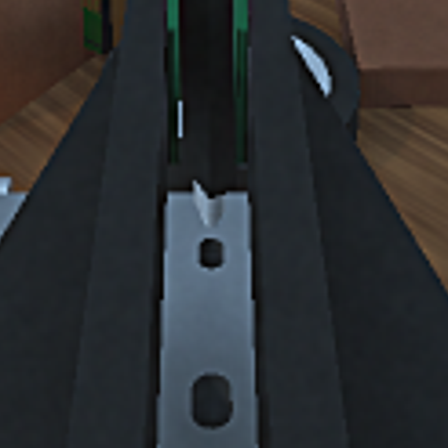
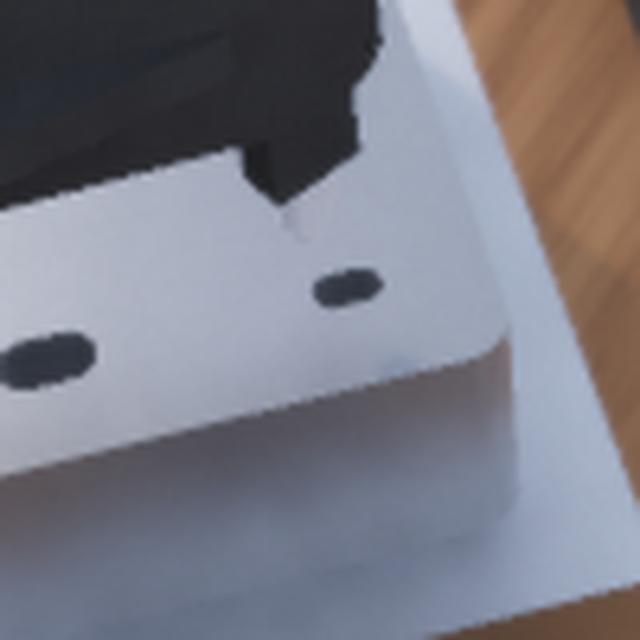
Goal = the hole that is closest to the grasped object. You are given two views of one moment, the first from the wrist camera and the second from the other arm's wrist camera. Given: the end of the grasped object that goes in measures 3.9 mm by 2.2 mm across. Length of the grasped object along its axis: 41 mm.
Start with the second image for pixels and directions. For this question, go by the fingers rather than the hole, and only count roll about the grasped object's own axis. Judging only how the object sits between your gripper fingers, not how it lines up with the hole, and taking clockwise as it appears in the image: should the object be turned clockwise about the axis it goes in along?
Yes

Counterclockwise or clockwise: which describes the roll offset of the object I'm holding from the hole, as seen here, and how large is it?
Counterclockwise, 27°.

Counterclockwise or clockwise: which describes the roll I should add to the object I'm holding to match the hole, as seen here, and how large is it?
Clockwise, 27°.

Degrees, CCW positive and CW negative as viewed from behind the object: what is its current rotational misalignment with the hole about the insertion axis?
27°

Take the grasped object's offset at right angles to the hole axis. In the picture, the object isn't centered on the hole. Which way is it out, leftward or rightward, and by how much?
Leftward, 2 mm

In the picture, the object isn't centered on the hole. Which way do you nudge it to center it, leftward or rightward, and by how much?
Rightward, 2 mm

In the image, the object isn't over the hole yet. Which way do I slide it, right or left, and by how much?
Right, 2 mm
